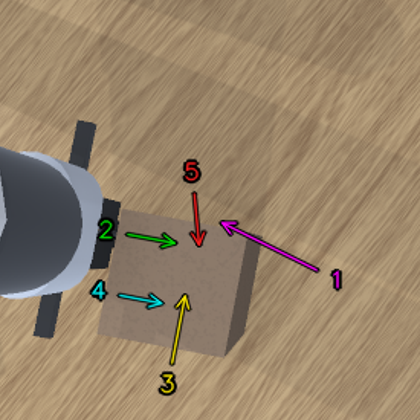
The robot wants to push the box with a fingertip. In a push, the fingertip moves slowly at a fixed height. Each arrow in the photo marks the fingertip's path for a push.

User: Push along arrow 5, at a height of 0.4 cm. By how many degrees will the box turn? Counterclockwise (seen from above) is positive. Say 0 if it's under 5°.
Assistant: 0
